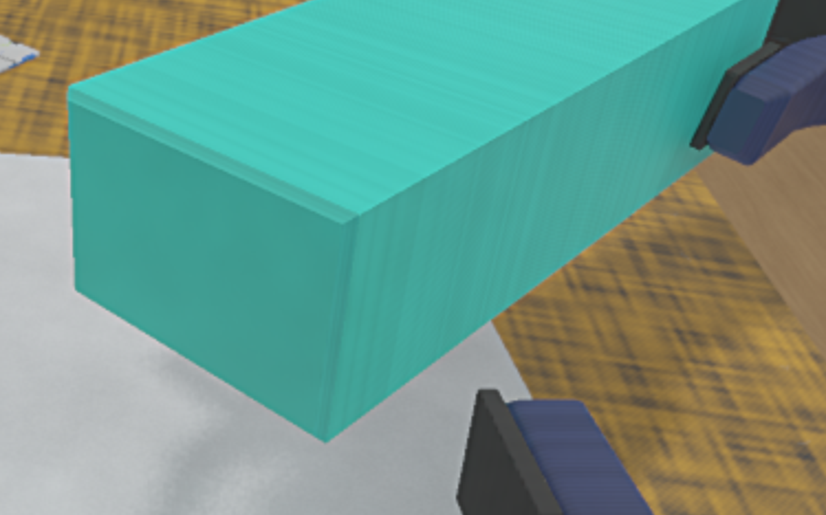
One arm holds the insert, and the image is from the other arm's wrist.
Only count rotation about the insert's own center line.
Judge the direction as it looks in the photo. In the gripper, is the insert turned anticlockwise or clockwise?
Anticlockwise
